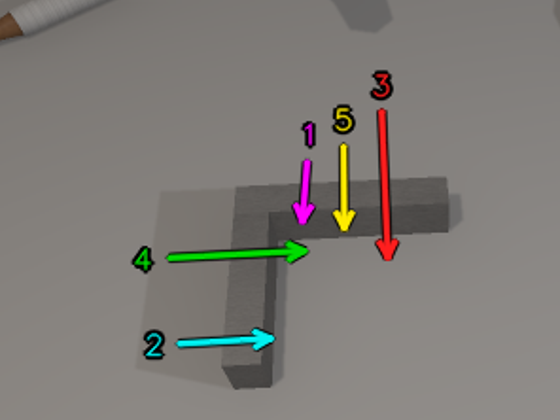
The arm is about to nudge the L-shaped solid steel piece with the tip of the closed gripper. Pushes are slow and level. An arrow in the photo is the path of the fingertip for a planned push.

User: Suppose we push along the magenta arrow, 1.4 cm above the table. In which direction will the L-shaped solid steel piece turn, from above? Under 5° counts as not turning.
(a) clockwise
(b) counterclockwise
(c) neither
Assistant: c
